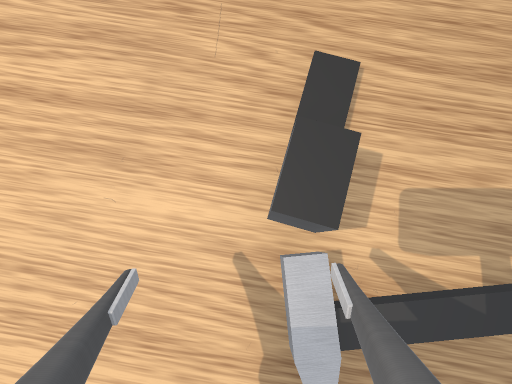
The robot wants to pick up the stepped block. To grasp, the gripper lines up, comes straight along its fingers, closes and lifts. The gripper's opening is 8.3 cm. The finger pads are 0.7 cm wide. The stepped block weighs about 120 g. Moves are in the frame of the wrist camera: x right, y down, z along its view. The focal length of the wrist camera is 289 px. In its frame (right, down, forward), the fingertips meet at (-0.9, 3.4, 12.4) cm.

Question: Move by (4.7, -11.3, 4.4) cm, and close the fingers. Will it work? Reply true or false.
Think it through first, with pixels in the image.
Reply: Open fingertips: (248, 59) and (390, 55)
Their height above the table: 4.7 cm
Way in: clear.
Between the pads: nothing. They close 2.4 cm to the side of it.
Answer: false
